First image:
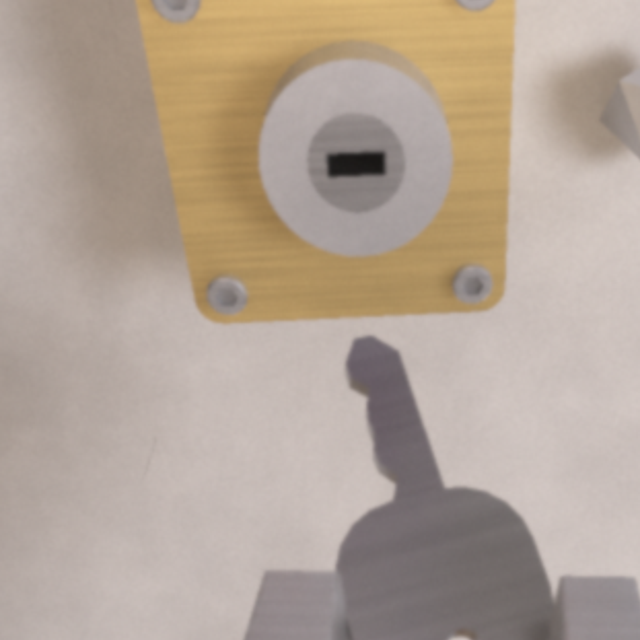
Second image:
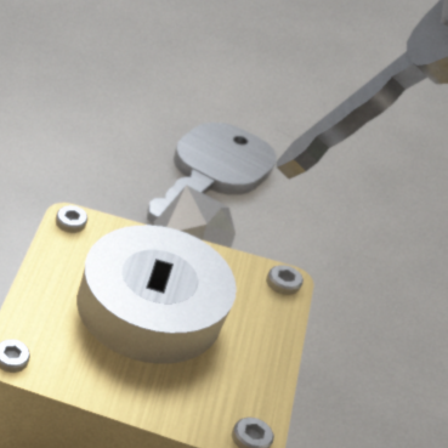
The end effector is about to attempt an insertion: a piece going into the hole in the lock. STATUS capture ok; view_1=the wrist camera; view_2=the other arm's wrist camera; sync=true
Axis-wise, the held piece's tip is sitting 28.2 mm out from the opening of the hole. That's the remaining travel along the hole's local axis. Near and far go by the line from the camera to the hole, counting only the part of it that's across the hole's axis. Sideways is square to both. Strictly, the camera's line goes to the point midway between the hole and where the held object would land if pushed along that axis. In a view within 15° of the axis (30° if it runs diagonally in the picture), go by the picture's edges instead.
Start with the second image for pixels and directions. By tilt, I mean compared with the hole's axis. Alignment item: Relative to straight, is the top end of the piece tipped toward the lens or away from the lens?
The top end is tipped 18° away from the lens.

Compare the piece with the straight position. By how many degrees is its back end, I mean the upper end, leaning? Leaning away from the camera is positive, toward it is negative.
+18°

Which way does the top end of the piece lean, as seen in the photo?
Right

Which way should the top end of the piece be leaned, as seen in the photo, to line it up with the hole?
Left

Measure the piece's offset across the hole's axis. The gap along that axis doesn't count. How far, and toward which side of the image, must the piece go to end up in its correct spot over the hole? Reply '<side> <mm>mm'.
left 12mm

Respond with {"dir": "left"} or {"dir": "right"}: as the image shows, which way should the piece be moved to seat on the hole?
{"dir": "left"}

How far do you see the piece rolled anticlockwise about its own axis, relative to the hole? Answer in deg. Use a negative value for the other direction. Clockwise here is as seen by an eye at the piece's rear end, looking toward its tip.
-1
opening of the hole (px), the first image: (356, 164)
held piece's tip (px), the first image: (362, 342)
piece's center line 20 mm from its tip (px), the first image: (409, 485)
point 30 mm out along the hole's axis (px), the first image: (356, 259)
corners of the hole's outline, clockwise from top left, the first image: (325, 153), (385, 150), (386, 175), (327, 177)
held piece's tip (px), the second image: (282, 170)
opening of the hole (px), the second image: (159, 276)
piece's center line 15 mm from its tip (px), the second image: (371, 100)
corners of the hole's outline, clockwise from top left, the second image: (155, 258), (173, 264), (164, 294), (145, 288)
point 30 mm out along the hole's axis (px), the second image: (208, 141)
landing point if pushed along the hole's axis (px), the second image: (225, 295)
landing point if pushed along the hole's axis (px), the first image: (361, 245)

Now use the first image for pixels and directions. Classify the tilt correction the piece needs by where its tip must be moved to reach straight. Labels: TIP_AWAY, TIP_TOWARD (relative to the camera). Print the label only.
TIP_AWAY

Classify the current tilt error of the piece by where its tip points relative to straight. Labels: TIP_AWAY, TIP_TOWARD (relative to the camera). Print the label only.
TIP_TOWARD

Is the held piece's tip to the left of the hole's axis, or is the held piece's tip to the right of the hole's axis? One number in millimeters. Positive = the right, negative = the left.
1

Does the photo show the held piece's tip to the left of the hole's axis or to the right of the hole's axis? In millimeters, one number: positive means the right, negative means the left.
1
